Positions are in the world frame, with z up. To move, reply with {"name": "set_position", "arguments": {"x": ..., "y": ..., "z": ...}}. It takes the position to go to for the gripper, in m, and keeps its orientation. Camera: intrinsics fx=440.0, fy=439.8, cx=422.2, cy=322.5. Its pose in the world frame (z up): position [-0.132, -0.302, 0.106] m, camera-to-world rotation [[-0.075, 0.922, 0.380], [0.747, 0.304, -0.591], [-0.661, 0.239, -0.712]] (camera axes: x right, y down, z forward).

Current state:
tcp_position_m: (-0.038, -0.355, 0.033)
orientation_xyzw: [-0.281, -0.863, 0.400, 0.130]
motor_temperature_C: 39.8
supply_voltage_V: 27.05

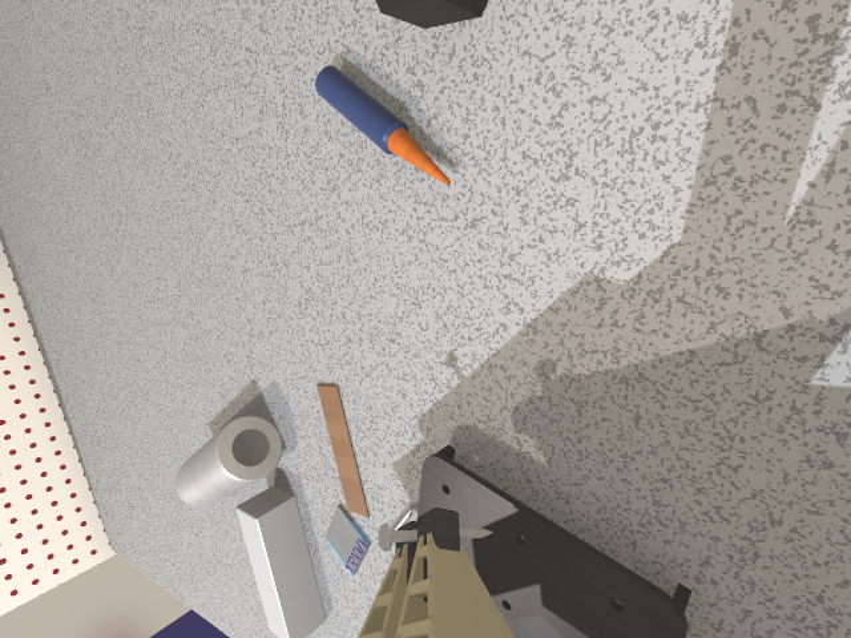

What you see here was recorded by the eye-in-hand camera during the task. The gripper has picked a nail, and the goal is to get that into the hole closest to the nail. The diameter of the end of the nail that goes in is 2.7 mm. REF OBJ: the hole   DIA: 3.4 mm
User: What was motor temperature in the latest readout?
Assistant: 39.8 C
